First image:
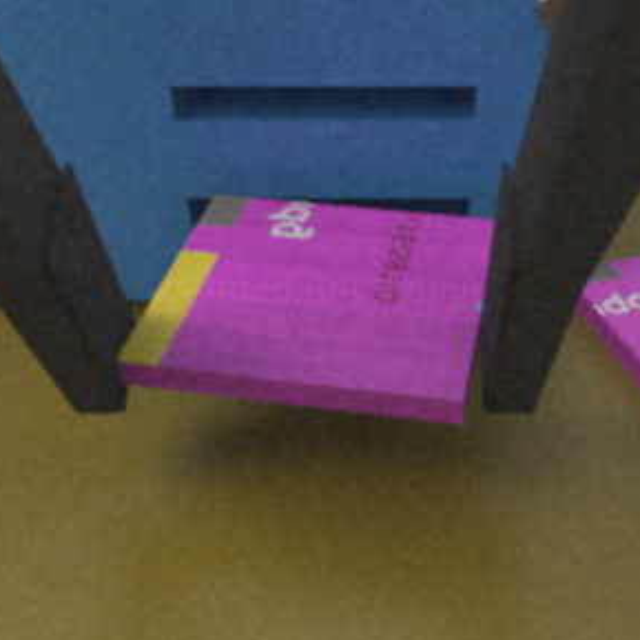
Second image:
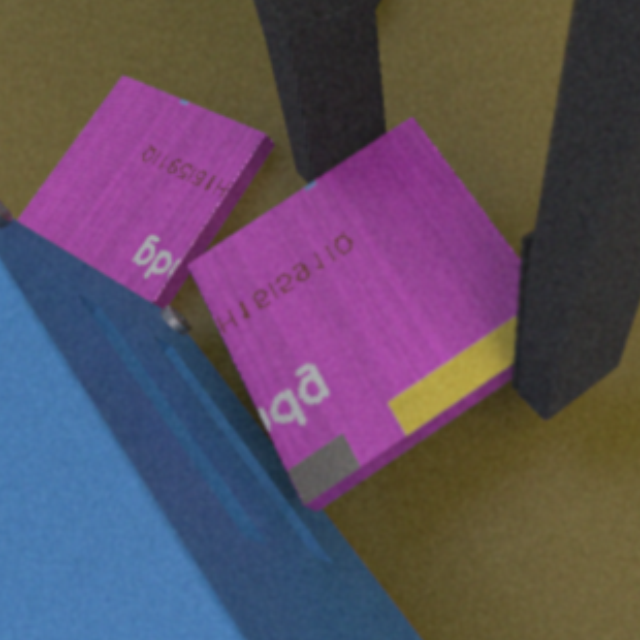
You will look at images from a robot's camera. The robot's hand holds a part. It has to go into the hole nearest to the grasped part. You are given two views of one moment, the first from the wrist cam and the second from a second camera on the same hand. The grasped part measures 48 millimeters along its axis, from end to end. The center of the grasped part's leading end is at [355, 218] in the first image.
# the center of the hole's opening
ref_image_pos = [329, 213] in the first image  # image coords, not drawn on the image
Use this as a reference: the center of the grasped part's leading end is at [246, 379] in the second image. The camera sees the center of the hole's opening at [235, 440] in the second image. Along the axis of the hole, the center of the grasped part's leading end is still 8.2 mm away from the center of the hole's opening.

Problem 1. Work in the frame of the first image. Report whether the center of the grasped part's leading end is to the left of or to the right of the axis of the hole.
Right

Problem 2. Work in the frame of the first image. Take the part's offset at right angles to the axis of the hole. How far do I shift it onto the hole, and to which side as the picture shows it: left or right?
5 mm to the left

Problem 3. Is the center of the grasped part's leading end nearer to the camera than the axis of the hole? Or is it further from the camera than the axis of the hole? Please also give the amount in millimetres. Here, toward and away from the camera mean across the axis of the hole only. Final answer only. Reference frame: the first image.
4 mm nearer

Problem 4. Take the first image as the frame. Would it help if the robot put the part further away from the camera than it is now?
Yes

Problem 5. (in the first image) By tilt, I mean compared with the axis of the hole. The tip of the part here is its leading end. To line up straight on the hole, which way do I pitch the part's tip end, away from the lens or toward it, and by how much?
Away from the lens, 4°

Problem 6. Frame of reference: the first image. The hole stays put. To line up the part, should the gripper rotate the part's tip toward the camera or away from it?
Rotate the tip 4° away from the camera.

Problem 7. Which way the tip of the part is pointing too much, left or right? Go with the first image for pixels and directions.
It points too much to the right.

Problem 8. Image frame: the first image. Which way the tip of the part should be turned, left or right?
It should be turned to the left.

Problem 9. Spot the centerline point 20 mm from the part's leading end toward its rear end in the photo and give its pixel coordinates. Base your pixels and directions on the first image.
[330, 282]

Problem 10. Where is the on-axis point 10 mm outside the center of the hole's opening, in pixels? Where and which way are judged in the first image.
[326, 240]

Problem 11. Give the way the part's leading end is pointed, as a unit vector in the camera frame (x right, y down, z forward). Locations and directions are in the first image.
[0.18, -0.71, 0.68]

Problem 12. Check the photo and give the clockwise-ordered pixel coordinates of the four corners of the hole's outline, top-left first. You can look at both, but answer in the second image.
[152, 334], [171, 345], [332, 562], [315, 557]

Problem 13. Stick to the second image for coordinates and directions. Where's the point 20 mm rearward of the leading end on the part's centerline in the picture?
[347, 311]

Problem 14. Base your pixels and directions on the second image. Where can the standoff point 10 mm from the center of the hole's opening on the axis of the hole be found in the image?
[280, 397]

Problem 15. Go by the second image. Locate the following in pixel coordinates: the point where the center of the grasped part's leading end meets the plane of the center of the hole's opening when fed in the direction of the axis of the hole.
[210, 415]

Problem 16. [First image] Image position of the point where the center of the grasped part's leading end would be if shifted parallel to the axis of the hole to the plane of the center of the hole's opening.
[356, 197]

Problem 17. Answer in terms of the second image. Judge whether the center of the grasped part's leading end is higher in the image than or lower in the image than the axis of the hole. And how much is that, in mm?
6 mm higher

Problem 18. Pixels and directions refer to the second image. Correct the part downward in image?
Yes
